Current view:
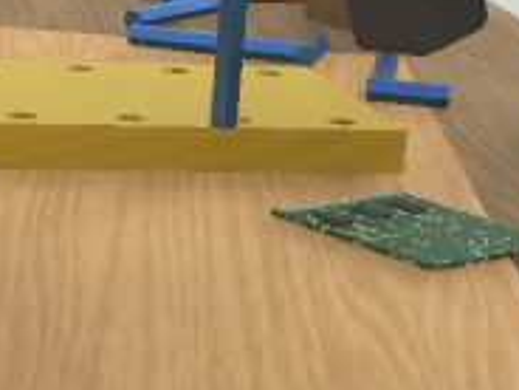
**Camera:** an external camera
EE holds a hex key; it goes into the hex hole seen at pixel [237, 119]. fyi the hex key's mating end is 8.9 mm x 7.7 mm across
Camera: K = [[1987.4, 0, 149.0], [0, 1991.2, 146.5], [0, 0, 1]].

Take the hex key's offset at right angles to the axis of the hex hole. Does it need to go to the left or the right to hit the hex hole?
right
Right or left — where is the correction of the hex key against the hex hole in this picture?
Right
